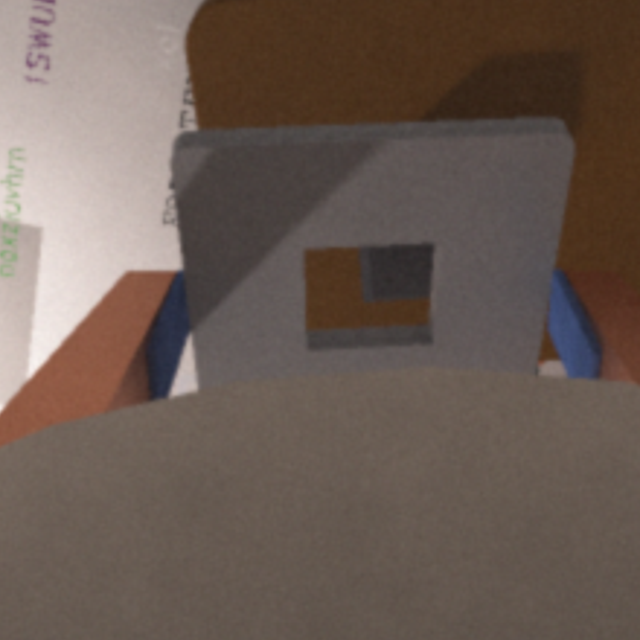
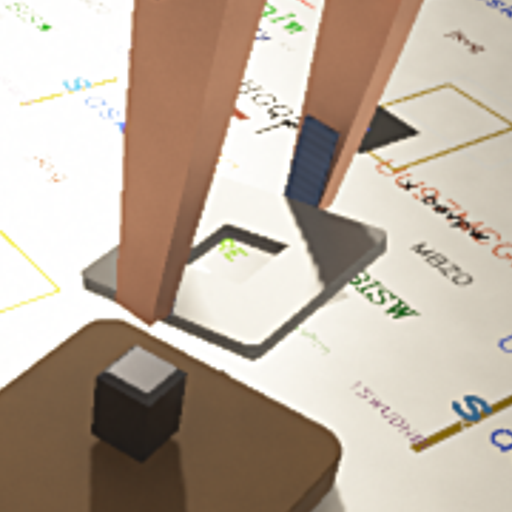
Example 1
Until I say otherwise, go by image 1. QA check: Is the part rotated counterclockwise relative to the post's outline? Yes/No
No
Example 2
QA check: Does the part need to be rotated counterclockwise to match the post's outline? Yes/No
Yes
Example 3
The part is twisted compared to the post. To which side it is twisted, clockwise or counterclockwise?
Clockwise
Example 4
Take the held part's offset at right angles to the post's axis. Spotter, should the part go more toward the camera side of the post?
No
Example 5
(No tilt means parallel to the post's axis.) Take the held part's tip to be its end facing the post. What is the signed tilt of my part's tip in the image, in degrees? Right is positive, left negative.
-4°
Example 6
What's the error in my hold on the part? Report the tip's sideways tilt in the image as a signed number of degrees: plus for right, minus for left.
-4°
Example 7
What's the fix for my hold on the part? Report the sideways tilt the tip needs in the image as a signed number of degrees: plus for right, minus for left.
4°
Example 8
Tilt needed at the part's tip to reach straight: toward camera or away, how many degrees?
Away, 11°
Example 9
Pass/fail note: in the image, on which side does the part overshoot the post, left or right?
Left
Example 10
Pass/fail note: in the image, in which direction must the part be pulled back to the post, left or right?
Right
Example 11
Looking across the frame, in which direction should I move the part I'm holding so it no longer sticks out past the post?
To the right.
